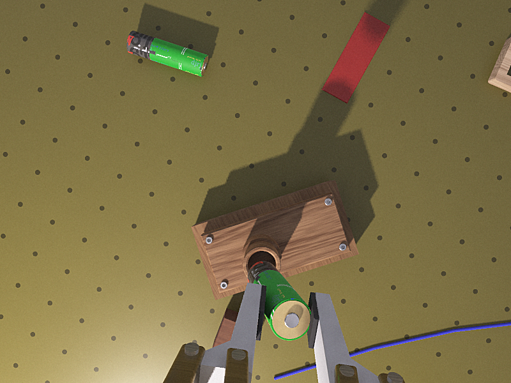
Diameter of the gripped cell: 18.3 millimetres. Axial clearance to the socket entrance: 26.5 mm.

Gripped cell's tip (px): (262, 276)
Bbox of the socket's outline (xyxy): [247, 251, 276, 279]
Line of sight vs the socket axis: 13°
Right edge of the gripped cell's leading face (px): (277, 275)

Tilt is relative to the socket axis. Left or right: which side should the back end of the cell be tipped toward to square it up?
Left

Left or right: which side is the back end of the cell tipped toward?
Right
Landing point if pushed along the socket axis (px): (262, 265)
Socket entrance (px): (261, 265)
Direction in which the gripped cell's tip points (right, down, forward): [-0.17, -0.06, 0.98]

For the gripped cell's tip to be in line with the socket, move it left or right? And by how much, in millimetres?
0.1 mm left

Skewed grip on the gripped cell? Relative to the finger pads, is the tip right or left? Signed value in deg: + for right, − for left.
-12

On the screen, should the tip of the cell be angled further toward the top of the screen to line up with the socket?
No
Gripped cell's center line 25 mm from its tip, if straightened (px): (263, 288)
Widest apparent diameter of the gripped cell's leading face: 31 px
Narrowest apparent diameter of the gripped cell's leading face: 29 px
